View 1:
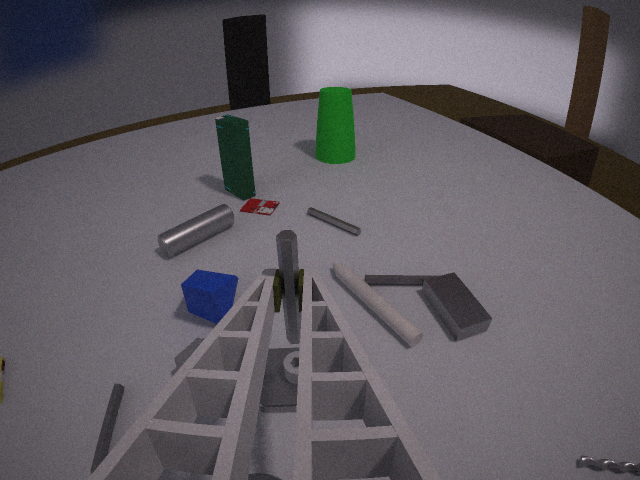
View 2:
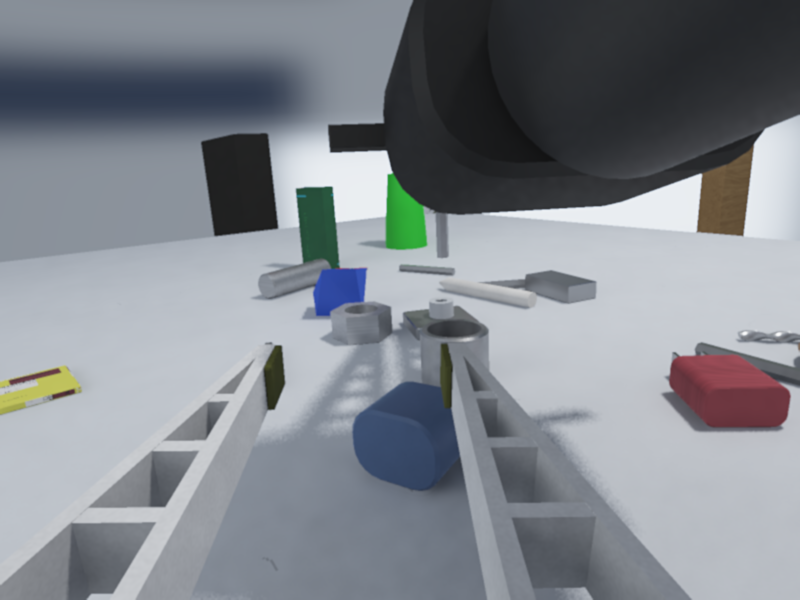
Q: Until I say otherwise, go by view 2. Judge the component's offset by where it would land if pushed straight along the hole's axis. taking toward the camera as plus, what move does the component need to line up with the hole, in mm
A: -7.0 mm

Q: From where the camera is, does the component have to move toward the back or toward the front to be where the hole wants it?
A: back

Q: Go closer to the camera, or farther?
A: Farther.

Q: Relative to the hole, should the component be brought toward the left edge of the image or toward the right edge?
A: It should be brought toward the left edge.
